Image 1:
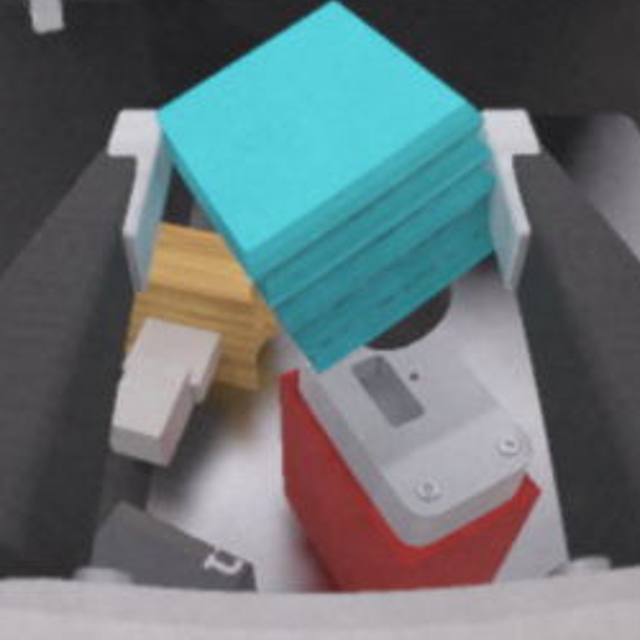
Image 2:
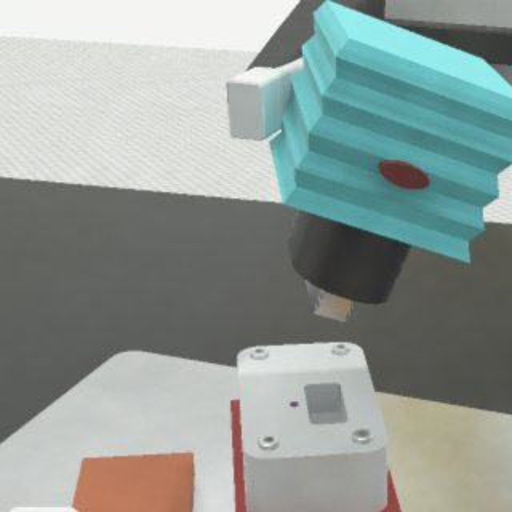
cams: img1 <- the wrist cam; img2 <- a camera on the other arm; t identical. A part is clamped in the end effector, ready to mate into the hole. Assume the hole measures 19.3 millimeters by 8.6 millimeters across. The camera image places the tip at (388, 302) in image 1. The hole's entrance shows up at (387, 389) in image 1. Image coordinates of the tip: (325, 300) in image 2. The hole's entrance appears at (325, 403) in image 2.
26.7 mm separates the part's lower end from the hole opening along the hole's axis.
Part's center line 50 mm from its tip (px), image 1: (308, 134)
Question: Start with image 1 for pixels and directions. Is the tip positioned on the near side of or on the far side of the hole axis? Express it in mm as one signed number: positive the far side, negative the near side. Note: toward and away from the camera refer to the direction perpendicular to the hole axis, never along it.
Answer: 2.6
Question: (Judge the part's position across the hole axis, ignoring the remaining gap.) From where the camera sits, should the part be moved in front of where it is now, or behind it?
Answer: in front
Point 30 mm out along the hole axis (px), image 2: (323, 280)
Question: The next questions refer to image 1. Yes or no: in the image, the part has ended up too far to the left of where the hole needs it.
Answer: Yes
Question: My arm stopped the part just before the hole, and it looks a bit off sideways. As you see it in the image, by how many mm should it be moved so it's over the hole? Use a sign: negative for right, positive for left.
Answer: -2.0 mm
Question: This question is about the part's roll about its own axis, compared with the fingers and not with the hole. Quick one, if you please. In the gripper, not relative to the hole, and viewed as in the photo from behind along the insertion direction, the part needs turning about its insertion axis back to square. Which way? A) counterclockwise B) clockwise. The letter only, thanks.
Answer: B
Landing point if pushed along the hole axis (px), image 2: (327, 409)
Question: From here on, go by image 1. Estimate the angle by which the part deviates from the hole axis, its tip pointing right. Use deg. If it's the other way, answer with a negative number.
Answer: 17
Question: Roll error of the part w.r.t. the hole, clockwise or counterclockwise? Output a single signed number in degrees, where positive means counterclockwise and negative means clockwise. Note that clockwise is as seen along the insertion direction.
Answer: 1
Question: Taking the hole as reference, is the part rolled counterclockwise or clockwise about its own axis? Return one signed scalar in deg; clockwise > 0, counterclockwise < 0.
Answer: -1
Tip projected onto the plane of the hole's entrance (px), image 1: (379, 379)
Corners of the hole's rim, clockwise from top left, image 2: (303, 384), (339, 382), (349, 422), (310, 425)
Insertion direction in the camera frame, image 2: [-0.01, 0.89, 0.46]
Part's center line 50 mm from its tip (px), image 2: (412, 77)
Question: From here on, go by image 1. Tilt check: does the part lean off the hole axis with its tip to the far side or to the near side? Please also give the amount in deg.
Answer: Far side, 12°
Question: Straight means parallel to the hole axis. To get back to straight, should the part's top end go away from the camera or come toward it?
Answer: Away
